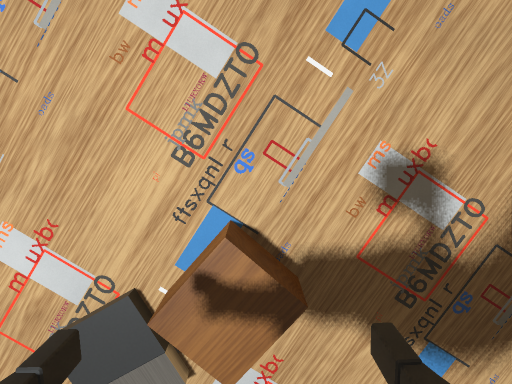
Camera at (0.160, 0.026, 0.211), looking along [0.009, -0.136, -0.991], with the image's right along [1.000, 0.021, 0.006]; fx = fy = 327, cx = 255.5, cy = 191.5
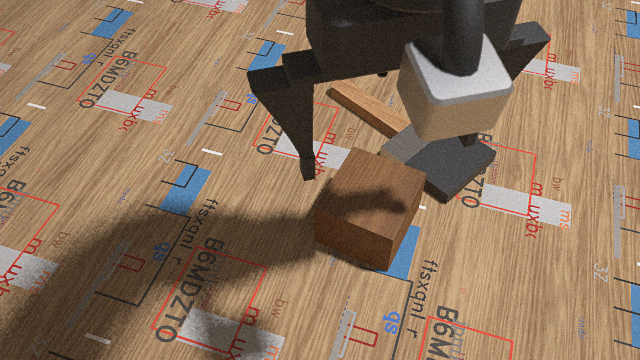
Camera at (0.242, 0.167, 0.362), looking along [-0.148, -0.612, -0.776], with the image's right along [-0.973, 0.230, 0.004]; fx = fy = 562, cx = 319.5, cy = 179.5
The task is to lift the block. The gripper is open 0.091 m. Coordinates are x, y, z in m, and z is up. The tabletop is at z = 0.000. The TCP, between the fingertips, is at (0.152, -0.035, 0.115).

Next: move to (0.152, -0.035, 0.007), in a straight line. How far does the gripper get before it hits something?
All the way

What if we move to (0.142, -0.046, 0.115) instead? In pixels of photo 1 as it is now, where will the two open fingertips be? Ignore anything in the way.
(50, 376) and (335, 370)
